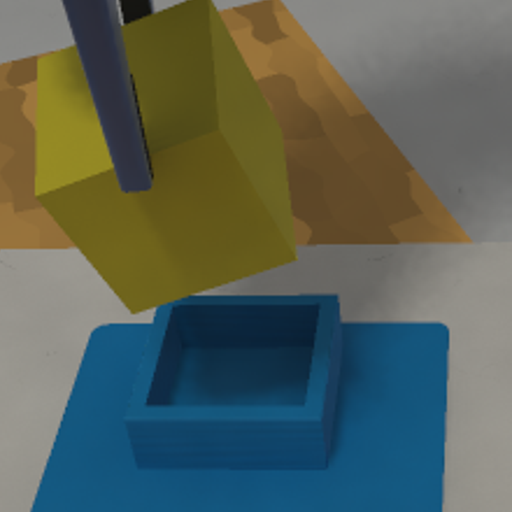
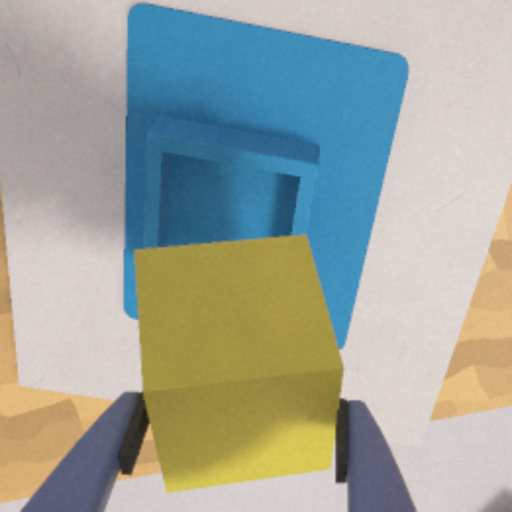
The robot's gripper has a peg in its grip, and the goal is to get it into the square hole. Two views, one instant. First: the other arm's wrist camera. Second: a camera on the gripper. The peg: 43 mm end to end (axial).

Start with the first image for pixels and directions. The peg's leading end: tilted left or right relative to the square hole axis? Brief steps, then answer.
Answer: Leading end at (208, 220)
30 mm back along its center line: (150, 134)
If it were straight, that would be at (188, 105)
The difference has a component of 41.5 px left
At about 4.55 px/mm, that's 41.5 / 4.55 = 9.1 mm
Its tail end leans asin(9.1 / 30) = 18° that way, so its leading end points right
Answer: right
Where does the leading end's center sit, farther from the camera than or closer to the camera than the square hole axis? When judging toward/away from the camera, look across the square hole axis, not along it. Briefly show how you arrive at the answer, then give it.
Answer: The first image: leading end at (208, 220), square hole at (235, 353)
The second image: leading end at (226, 302), square hole at (225, 228)
Let g be the gap along the axis, d the offset away from the first image's camera, and s the offset to the right in the first image
s ≈ -1.0 mm
In the first image it looks 32.0 mm out along the axis: 0.78 g + 0.63 d = 32.0
In the second image it looks 6.2 mm across the axis (right is positive): -0.9 d - 0.43 s = 6.2
Solving: g = 46.2 mm, d = -6.4 mm
Answer: closer
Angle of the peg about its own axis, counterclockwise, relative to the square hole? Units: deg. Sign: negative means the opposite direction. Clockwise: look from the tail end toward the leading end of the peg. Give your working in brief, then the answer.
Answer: Across its leading end, its midline runs from (130, 247) to (289, 192)
Matched to the square hole, that would run from (130, 238) to (289, 202)
So it's rolled about 8° counterclockwise
Answer: 8
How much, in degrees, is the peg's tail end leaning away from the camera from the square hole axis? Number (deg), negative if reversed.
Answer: -12
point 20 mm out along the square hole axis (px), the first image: (225, 293)
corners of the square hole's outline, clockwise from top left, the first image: (172, 305), (320, 304), (304, 406), (144, 406)
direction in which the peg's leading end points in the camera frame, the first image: [0.34, 0.44, 0.83]
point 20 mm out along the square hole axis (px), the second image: (216, 256)
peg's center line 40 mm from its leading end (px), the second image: (246, 425)
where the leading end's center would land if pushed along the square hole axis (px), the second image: (245, 230)
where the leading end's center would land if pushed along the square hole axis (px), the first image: (234, 369)
